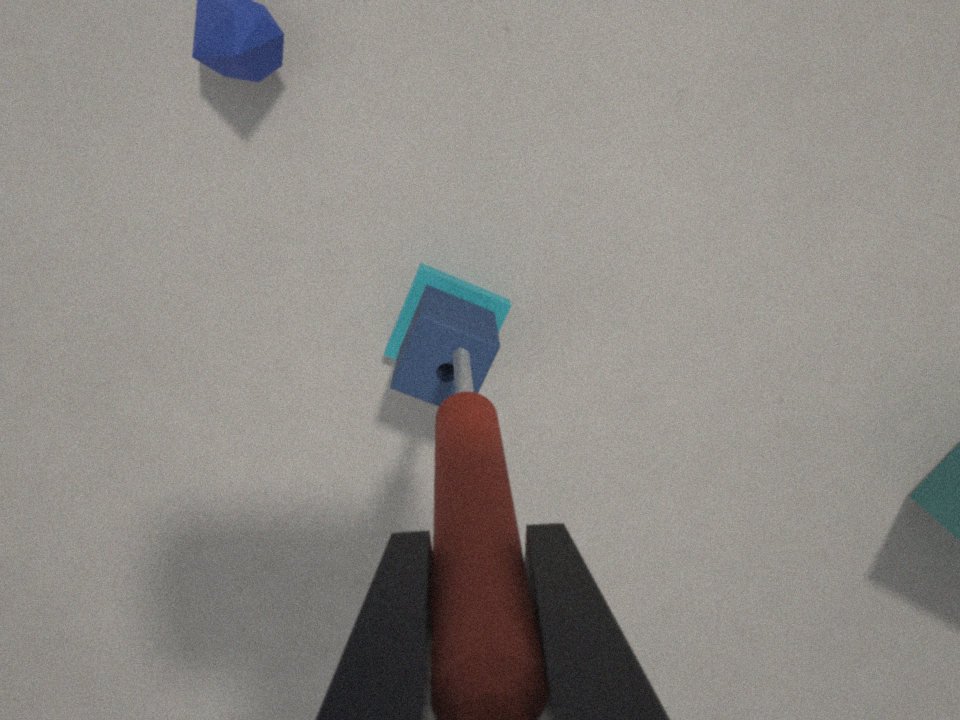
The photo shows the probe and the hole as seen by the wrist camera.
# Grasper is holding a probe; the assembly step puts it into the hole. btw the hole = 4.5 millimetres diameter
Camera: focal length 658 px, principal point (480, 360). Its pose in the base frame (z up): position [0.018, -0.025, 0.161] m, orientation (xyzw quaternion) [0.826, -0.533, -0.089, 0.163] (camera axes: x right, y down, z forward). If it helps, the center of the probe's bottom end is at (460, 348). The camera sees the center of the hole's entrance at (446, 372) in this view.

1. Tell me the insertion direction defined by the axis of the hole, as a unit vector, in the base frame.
[0.00, 0.00, -1.00]
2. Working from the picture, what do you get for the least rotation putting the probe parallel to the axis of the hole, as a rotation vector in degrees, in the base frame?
[-1, -1, 0]
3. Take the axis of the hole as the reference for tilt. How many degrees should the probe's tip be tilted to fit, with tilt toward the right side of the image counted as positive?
2°
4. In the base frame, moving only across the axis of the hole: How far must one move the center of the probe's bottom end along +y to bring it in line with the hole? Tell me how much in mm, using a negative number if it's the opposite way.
-0.4
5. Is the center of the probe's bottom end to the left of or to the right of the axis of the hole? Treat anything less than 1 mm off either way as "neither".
Right
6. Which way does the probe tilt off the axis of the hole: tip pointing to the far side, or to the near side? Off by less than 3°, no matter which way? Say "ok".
ok
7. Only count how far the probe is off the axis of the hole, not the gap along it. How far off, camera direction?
7.9 mm too close to the camera.
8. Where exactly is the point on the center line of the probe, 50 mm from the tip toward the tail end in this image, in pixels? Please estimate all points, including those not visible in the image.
(471, 478)
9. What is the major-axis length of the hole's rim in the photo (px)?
21 px
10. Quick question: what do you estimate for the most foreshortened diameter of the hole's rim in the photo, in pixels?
19 px
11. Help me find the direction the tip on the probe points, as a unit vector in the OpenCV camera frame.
[-0.06, -0.36, 0.93]
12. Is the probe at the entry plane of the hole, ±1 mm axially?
No
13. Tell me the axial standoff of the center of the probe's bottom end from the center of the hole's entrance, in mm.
5.6 mm
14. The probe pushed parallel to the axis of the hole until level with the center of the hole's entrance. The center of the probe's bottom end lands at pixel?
(460, 338)
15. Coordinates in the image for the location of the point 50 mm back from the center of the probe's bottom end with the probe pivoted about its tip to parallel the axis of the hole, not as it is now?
(460, 480)
